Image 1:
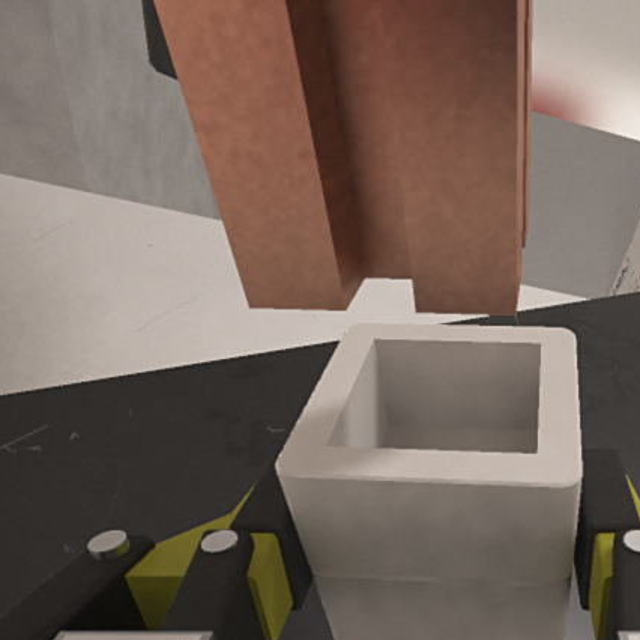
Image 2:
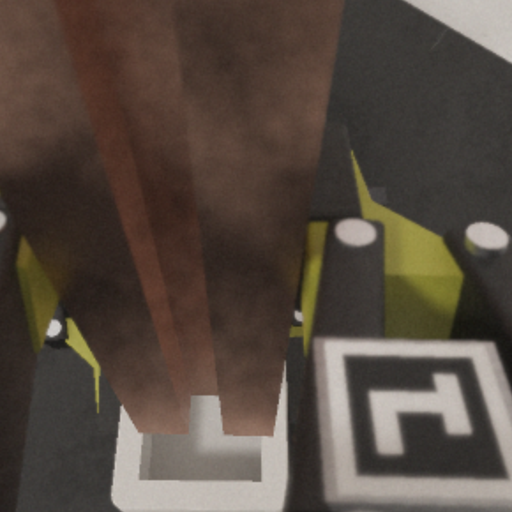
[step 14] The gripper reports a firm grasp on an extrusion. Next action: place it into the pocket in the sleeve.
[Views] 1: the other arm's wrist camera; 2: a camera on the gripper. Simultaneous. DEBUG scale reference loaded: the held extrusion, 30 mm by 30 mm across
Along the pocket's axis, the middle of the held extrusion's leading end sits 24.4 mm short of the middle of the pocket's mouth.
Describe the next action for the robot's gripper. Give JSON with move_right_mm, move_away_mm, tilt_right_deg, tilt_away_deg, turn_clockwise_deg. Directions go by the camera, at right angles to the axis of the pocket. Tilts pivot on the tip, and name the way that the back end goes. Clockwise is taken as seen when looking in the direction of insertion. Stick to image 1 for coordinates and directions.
{"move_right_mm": 3.4, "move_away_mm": 5.0, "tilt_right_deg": 0, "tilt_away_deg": 0, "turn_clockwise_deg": -1}

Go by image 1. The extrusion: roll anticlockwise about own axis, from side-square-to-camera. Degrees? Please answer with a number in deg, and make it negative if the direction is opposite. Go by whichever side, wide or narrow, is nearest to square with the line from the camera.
-14
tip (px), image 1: (407, 257)
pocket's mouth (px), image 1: (445, 389)
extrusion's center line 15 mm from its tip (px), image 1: (392, 128)
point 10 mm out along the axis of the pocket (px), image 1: (440, 334)
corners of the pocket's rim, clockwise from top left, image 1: (374, 338), (541, 343), (537, 453), (325, 446)
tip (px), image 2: (209, 366)
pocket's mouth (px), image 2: (203, 415)
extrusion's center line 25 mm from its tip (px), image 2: (204, 331)
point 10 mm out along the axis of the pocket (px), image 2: (201, 406)
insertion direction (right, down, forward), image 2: [-0.01, 0.57, 0.82]
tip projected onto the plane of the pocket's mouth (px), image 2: (213, 393)
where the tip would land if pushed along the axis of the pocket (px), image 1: (425, 409)
